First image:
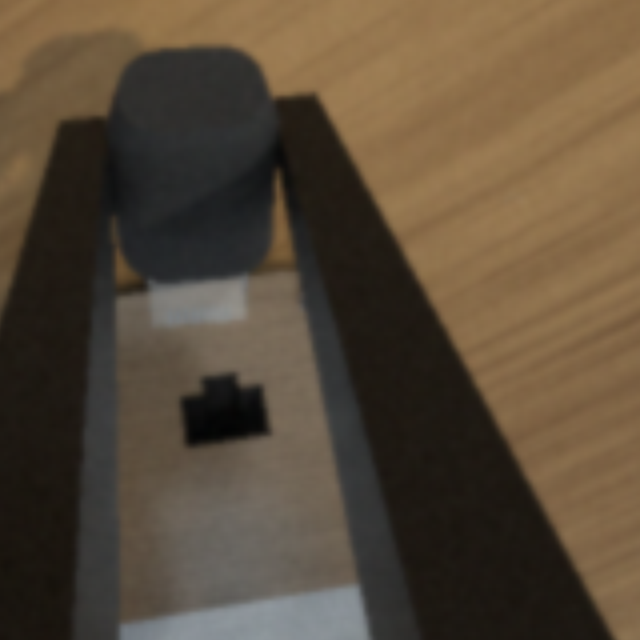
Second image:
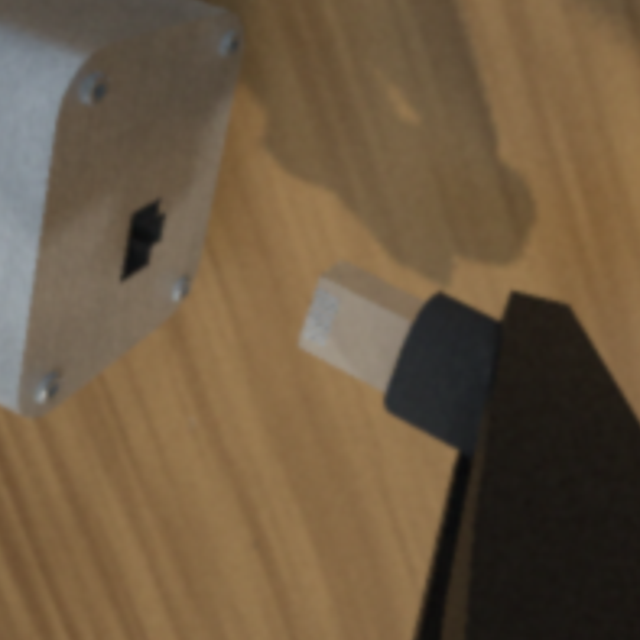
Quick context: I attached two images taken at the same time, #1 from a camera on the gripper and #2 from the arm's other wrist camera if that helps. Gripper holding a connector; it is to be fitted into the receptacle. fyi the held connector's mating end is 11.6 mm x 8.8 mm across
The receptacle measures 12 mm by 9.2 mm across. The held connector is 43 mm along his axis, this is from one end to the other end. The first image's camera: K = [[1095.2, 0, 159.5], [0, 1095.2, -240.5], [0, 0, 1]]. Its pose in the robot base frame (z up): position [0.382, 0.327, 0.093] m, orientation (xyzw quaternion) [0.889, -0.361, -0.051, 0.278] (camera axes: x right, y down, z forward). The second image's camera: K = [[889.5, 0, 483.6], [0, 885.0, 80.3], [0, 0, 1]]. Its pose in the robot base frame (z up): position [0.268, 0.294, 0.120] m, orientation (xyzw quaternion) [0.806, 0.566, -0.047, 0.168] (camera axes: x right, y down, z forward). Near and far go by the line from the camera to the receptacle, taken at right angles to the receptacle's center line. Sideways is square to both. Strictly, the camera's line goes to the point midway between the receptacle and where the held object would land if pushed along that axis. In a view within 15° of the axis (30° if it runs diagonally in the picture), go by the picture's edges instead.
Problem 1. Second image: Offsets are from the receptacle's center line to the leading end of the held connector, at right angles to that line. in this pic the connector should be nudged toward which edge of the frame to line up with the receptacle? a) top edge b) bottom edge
b

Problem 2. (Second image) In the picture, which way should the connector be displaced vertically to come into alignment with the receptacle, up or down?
Down

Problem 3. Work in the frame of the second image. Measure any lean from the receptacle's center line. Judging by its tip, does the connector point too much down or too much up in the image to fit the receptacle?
up

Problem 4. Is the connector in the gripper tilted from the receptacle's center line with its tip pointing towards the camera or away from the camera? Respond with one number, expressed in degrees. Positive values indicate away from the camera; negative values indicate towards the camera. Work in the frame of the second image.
2

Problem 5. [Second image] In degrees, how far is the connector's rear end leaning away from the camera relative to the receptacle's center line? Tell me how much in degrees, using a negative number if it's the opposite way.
-2

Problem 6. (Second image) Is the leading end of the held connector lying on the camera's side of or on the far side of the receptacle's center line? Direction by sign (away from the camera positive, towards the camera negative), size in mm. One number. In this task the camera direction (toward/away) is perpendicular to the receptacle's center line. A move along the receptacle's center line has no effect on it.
-1
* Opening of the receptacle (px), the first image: [224, 415]
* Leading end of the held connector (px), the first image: [196, 297]
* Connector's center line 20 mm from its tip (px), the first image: [194, 209]
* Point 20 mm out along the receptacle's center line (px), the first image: [216, 336]
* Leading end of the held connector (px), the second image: [319, 301]
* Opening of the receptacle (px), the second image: [140, 240]
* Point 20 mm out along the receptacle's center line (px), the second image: [258, 289]
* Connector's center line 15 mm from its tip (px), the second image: [410, 349]
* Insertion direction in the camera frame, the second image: [-0.93, -0.33, 0.19]
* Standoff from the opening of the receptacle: 29 mm
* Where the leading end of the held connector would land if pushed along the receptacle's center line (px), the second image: [142, 228]
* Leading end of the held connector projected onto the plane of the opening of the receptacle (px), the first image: [210, 417]

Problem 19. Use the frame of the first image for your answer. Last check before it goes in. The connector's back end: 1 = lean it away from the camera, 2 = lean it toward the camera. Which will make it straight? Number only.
1
